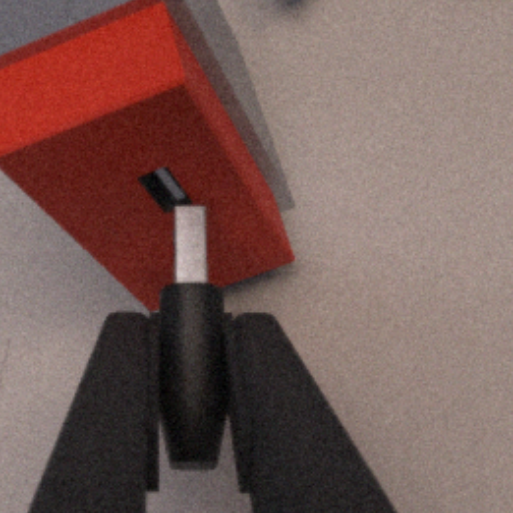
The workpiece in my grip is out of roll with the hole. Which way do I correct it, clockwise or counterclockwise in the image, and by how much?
Counterclockwise, by 19.8°.
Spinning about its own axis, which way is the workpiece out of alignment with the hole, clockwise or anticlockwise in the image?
It's out clockwise.
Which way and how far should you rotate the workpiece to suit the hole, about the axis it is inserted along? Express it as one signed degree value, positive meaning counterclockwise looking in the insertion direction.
+19.8°
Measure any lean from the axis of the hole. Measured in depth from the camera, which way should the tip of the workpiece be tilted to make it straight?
Away from the camera
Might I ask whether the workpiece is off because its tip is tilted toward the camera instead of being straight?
Yes
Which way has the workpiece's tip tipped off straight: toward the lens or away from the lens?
Toward the lens, by 8.7°.
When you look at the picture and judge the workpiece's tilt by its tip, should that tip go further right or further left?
The tip should go further left.
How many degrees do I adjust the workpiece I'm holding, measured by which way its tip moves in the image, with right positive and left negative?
-12.6°
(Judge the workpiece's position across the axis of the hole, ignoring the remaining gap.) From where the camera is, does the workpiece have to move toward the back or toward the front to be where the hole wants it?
front
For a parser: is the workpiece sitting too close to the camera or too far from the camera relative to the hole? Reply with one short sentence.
It is too far from the camera.
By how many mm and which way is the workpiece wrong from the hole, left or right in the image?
2.3 mm right
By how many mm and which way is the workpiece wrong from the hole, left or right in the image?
2.3 mm right
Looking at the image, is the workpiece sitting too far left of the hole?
No
